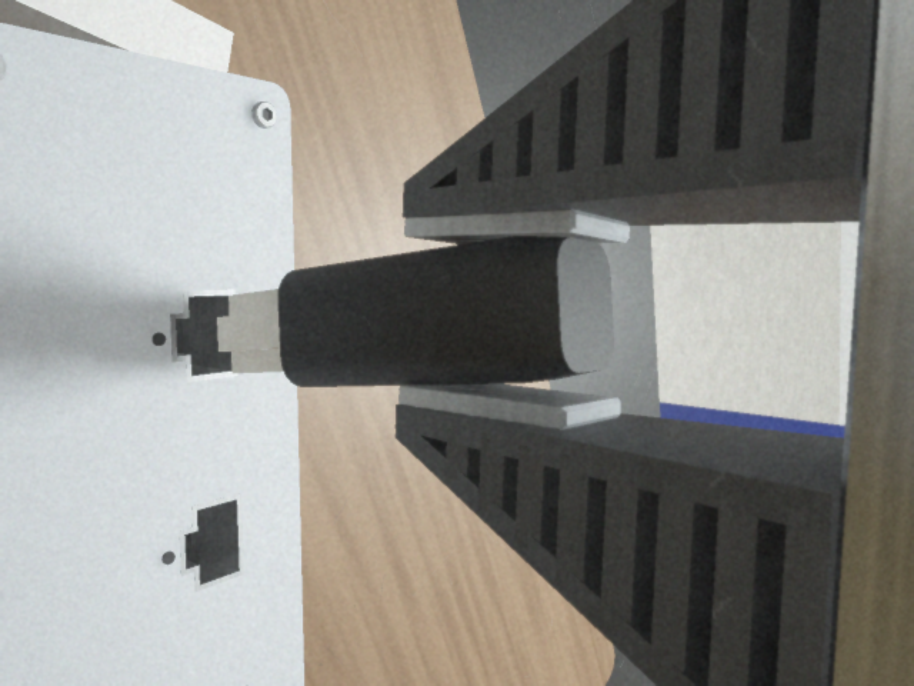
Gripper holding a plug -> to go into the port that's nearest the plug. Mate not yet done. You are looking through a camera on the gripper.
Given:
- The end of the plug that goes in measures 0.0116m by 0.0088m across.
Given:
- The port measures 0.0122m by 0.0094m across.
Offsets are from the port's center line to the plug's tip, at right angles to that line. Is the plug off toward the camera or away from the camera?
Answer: away from the camera
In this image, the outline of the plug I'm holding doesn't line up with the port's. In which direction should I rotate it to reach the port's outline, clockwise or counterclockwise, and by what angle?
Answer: Counterclockwise, 4°.
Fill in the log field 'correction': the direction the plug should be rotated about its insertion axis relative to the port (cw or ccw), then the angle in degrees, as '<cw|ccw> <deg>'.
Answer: ccw 4
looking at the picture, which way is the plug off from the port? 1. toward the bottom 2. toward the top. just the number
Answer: 2
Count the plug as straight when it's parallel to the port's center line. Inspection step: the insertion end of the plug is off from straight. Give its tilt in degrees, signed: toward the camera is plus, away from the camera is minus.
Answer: 4°
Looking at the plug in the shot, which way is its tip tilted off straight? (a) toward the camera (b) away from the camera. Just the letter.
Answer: a
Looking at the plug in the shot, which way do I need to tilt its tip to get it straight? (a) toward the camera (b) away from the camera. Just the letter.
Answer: b
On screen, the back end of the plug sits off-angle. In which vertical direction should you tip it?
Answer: Down
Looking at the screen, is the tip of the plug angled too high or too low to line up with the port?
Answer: Too low
